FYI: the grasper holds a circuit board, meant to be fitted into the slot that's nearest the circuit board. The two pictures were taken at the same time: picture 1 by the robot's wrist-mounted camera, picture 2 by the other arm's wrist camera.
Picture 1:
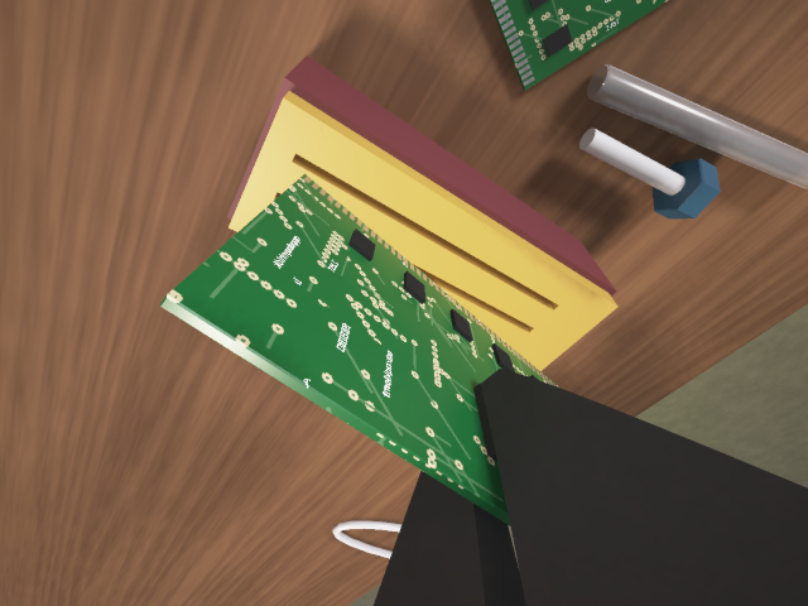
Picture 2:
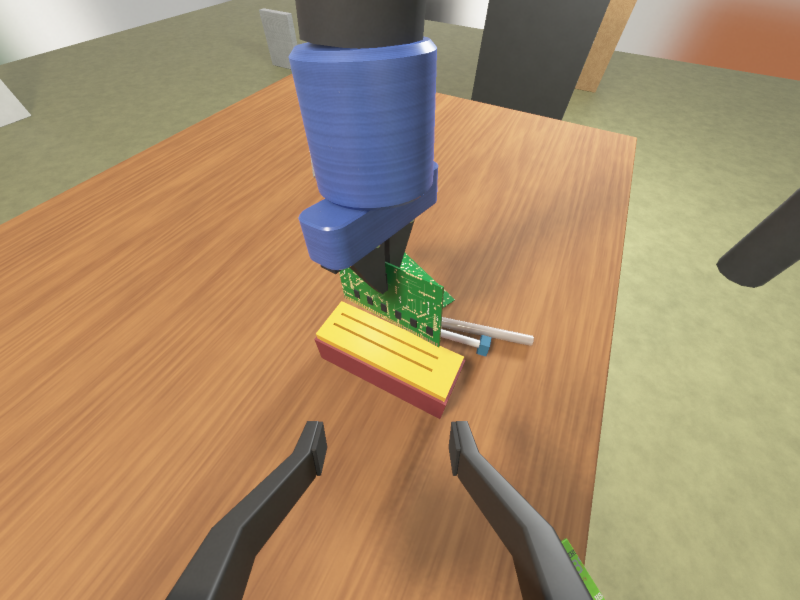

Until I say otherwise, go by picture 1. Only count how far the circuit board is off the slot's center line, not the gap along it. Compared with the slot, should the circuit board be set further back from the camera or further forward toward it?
Further forward
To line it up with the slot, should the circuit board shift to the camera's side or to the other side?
the camera's side
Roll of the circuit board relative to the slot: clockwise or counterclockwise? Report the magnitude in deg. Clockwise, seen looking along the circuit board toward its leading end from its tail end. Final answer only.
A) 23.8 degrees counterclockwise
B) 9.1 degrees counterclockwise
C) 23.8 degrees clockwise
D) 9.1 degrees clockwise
D
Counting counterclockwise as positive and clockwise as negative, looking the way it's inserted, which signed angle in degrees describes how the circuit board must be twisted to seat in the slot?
9.1°
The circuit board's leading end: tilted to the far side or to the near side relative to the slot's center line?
Far side
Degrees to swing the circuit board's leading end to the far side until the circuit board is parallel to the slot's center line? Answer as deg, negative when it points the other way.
-10.5
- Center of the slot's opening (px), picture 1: (443, 243)
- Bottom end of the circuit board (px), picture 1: (457, 305)
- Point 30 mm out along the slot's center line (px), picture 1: (457, 305)
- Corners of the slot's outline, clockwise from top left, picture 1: (301, 156), (555, 303), (550, 308), (297, 164)
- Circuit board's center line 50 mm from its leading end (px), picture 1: (493, 465)
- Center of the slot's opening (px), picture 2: (387, 335)
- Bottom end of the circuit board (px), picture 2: (388, 320)
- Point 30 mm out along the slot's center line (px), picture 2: (387, 315)
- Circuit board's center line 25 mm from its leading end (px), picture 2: (386, 297)
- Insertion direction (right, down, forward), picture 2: [-0.02, 0.60, 0.80]
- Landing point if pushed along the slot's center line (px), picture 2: (388, 337)
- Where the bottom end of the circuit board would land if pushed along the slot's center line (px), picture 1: (445, 250)
